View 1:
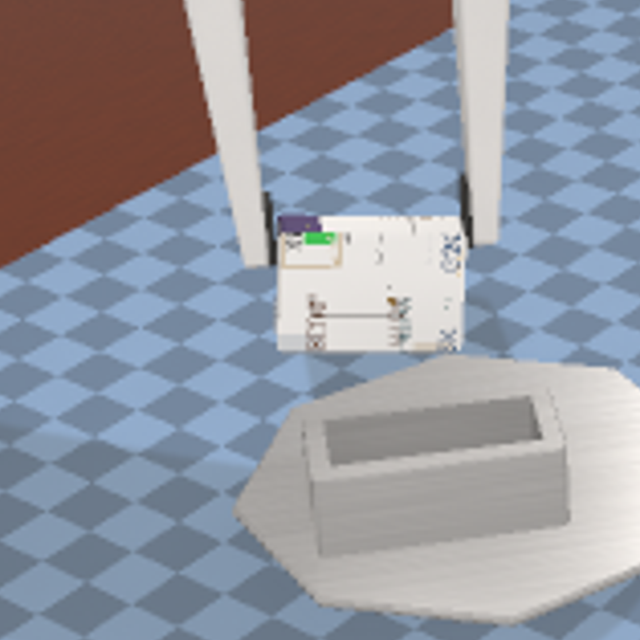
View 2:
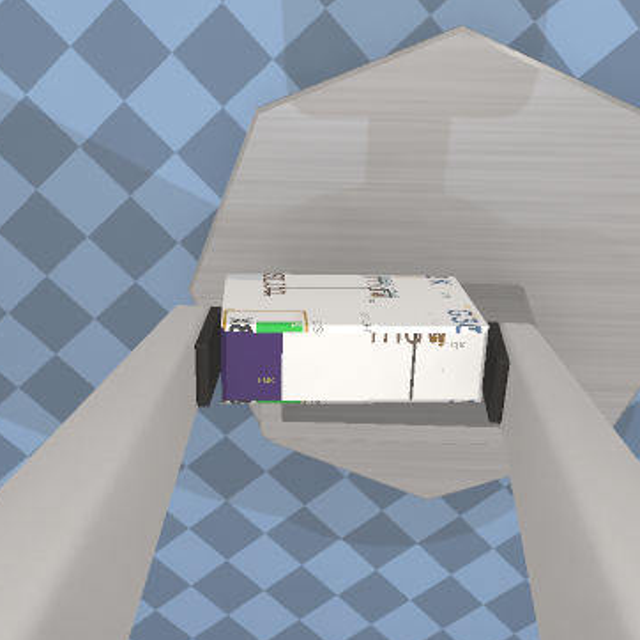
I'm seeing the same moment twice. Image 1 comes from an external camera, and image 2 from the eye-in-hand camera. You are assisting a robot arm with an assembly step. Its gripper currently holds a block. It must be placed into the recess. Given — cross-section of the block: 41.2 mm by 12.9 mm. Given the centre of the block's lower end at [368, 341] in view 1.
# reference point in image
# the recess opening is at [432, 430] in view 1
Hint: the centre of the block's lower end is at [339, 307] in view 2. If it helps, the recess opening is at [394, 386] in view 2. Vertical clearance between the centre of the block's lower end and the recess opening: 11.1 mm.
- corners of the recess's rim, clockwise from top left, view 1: [322, 421], [530, 395], [543, 439], [330, 466]
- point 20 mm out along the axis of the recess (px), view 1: [426, 353]
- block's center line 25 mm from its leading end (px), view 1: [371, 239]
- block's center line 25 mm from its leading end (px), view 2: [353, 358]
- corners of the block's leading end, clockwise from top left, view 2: [231, 276], [448, 279], [443, 337], [231, 335]
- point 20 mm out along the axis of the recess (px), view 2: [396, 441]
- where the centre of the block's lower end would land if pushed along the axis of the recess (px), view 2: [342, 282]
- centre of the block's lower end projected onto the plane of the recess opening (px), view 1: [371, 383]
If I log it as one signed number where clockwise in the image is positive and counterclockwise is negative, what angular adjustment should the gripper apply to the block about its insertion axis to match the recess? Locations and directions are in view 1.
-1.7°
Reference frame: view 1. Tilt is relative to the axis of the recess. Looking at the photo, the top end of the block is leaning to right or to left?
right
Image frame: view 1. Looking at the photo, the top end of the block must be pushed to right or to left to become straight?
left
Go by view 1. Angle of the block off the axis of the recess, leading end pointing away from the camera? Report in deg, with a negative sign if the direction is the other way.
-7.8
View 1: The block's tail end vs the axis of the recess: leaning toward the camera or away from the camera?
away
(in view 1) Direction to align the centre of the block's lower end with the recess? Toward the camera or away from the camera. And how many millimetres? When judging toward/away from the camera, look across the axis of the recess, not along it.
toward, 22.2 mm
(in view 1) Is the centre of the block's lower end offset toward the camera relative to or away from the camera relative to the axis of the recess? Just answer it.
away
